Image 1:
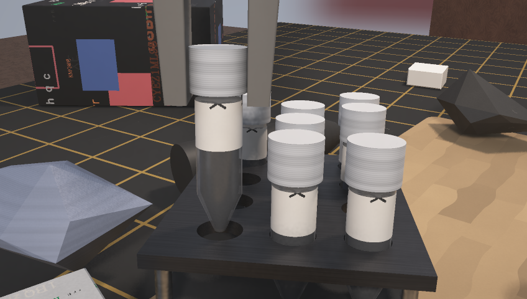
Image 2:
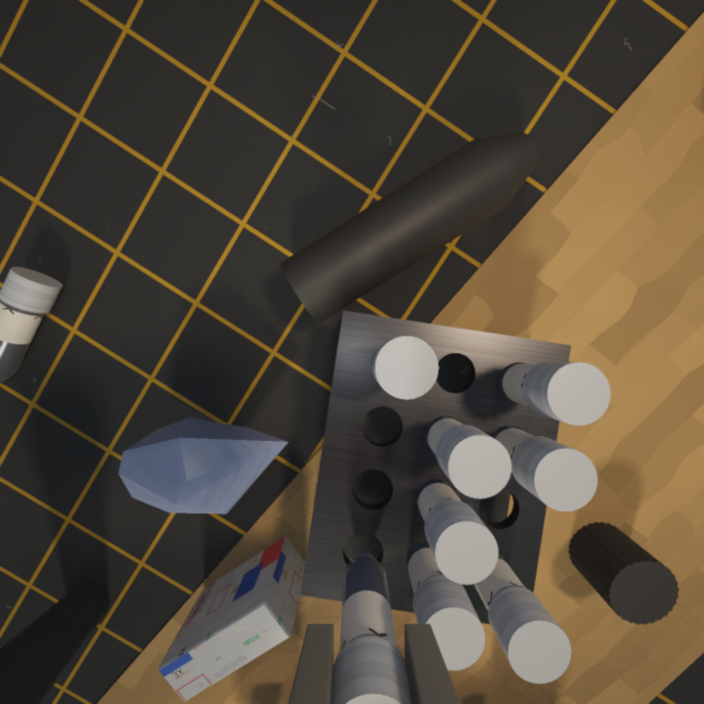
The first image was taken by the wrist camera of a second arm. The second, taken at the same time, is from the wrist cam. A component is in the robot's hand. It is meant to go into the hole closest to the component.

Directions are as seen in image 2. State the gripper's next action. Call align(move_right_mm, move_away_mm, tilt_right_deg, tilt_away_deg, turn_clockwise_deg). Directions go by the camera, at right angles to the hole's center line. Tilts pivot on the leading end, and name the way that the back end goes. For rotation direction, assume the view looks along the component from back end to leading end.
align(0.0, -0.3, 0, 0, 0)
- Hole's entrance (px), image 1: (220, 229)
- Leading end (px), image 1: (220, 229)
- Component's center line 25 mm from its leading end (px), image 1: (219, 152)
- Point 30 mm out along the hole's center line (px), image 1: (219, 136)
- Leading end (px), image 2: (363, 554)
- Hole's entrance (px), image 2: (363, 553)
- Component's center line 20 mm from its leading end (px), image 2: (365, 595)
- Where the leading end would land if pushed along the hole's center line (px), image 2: (363, 553)
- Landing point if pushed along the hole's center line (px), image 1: (220, 230)
